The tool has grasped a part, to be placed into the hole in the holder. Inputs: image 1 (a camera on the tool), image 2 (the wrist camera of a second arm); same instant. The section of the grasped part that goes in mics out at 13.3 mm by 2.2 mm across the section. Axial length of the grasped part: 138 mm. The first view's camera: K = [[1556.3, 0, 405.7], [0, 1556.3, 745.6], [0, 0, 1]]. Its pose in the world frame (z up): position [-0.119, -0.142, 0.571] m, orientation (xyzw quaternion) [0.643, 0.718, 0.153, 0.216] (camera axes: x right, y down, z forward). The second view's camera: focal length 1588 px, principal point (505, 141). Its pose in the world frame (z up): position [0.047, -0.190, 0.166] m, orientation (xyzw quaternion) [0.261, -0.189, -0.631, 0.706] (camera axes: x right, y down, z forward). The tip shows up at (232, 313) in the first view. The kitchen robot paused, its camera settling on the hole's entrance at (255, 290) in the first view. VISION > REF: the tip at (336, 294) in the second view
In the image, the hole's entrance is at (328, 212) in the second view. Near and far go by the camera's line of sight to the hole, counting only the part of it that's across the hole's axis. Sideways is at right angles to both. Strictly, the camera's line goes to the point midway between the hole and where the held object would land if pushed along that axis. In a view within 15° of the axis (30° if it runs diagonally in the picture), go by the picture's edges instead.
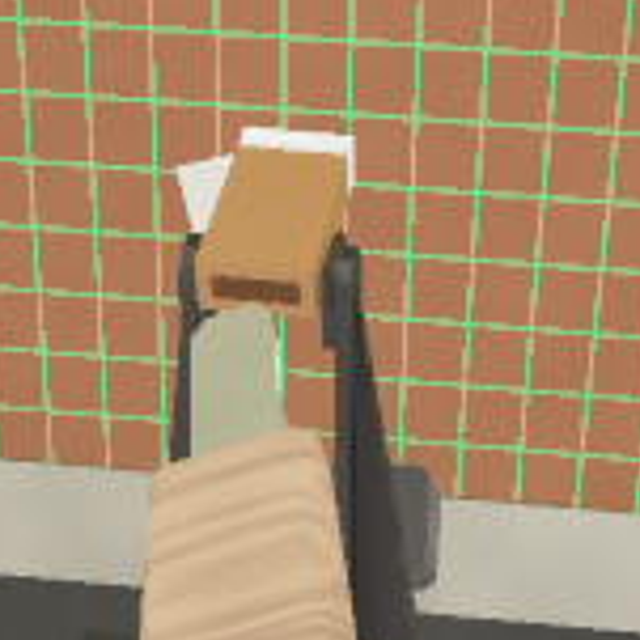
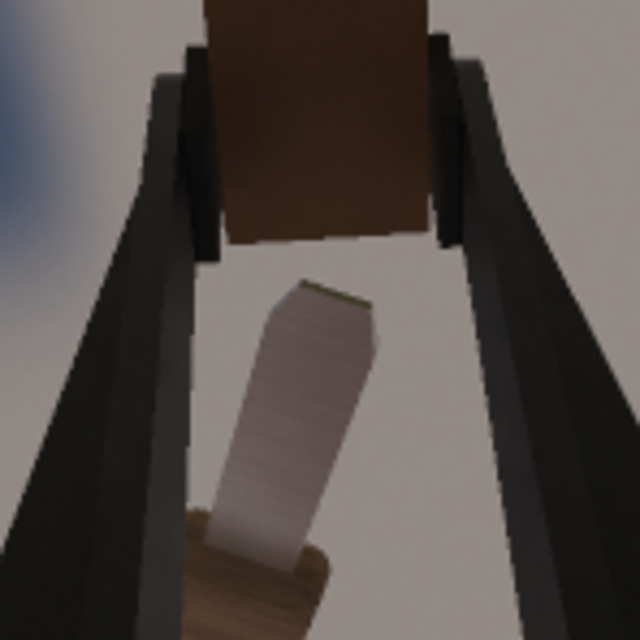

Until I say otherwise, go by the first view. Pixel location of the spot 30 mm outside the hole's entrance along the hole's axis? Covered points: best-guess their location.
(218, 400)
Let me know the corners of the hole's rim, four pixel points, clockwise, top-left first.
(209, 274), (299, 283), (300, 305), (211, 297)
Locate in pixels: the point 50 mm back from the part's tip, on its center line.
(238, 442)
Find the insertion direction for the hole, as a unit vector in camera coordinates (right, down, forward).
[0.13, -0.77, 0.62]
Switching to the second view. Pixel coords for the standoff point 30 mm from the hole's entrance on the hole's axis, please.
(340, 427)
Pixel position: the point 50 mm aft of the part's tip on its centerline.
(262, 514)
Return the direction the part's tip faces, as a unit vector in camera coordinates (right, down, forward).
[0.27, -0.67, -0.69]
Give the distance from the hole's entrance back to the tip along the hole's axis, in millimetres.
16 mm
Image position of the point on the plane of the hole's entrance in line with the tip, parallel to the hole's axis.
(329, 180)
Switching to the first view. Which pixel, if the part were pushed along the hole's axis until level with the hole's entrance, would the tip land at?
(251, 258)
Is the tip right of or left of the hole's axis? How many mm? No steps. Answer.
Left, 2 mm
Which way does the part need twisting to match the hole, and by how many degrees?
Clockwise, 17°
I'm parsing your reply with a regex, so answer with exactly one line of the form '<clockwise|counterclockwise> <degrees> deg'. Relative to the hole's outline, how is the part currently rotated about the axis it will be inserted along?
counterclockwise 17 deg
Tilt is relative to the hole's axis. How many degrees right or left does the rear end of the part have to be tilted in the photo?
7° left.
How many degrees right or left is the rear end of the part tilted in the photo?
7° right.
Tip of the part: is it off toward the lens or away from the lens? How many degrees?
Away from the lens, 19°
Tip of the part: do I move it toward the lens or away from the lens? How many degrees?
Toward the lens, 19°
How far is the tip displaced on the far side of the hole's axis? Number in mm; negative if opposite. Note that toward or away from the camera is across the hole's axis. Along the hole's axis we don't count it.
-6
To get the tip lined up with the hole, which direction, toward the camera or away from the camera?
Away
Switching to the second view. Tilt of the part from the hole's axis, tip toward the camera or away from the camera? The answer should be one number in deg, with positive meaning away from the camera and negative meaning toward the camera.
-16
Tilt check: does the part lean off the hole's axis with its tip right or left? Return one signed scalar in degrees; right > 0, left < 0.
13
